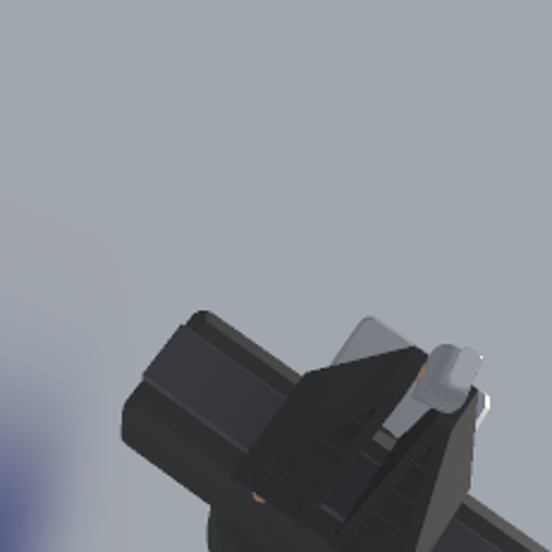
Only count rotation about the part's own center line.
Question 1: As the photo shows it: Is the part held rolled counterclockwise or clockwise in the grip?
counterclockwise

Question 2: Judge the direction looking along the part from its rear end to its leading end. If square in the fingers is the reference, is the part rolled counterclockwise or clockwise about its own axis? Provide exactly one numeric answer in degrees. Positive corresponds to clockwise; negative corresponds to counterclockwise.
+11
